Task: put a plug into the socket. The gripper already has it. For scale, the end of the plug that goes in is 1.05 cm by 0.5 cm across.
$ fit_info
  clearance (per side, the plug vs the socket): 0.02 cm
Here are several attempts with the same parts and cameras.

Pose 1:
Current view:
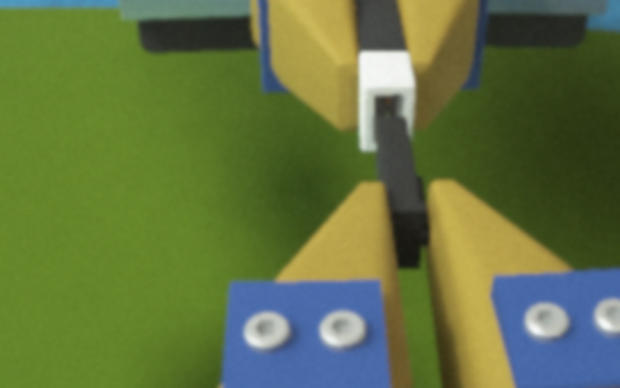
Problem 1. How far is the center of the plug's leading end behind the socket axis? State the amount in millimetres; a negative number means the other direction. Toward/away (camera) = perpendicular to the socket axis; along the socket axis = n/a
0.0

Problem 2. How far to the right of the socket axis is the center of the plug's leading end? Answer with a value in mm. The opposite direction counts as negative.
0.0

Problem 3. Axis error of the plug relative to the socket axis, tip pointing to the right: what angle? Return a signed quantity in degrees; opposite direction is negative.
0

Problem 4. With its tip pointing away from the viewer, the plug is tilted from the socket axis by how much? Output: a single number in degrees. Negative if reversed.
0

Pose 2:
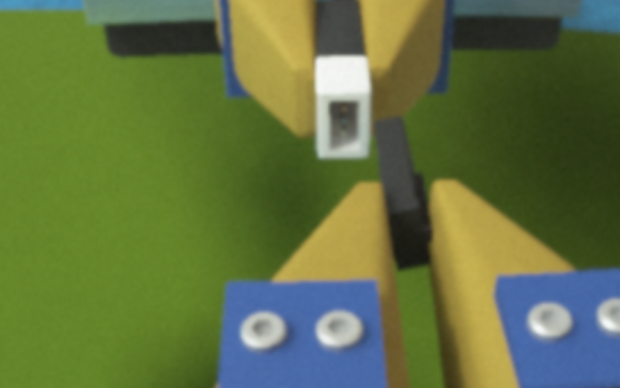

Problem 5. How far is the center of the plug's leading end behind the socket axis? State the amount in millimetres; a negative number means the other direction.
2.0

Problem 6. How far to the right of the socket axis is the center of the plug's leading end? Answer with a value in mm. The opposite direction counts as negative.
8.3

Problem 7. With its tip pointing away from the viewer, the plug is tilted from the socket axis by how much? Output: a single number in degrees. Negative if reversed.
1

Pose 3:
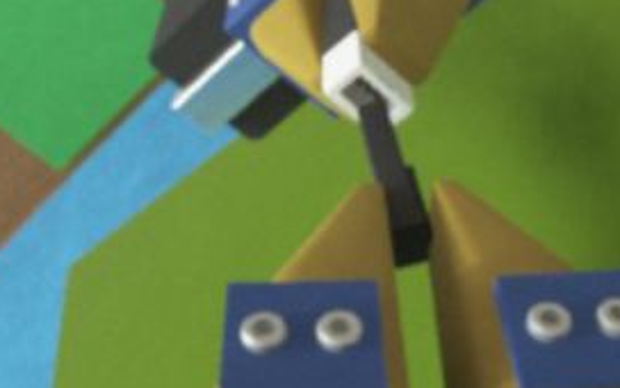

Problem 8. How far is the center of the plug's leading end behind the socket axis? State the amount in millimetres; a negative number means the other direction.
-1.5

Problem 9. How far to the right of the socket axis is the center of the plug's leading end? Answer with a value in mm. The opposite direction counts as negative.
0.3

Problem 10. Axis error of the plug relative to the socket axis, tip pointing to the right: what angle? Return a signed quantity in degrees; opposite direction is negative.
-7

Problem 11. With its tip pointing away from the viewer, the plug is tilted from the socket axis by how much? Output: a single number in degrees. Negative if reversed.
-15
